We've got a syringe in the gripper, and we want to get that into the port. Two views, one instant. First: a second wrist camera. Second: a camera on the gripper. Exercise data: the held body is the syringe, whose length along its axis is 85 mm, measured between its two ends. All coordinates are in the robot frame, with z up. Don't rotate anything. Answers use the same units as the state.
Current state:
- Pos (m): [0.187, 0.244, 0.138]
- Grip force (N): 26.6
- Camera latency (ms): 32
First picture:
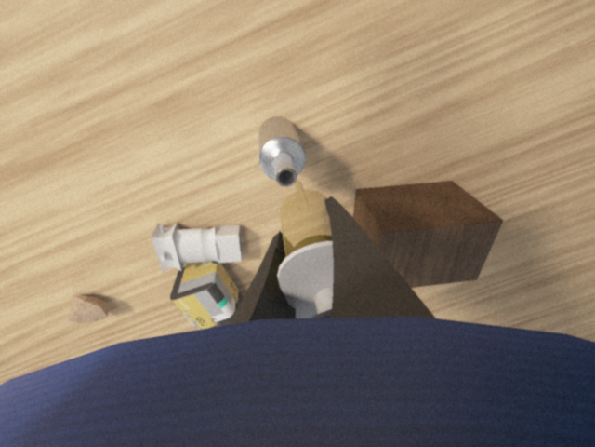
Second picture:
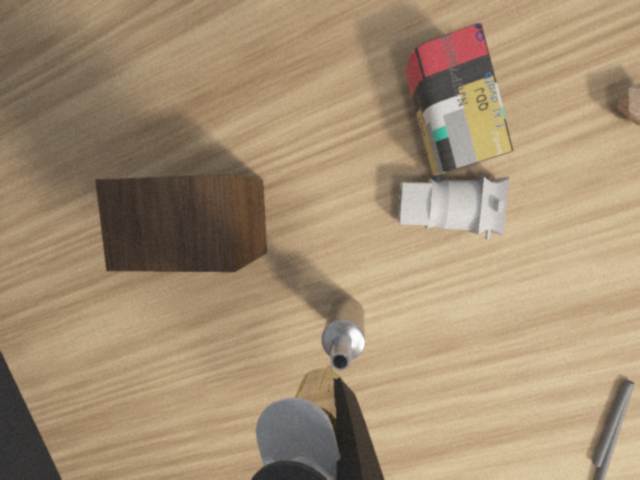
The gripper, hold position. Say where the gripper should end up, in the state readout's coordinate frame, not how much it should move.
[0.187, 0.244, 0.138]
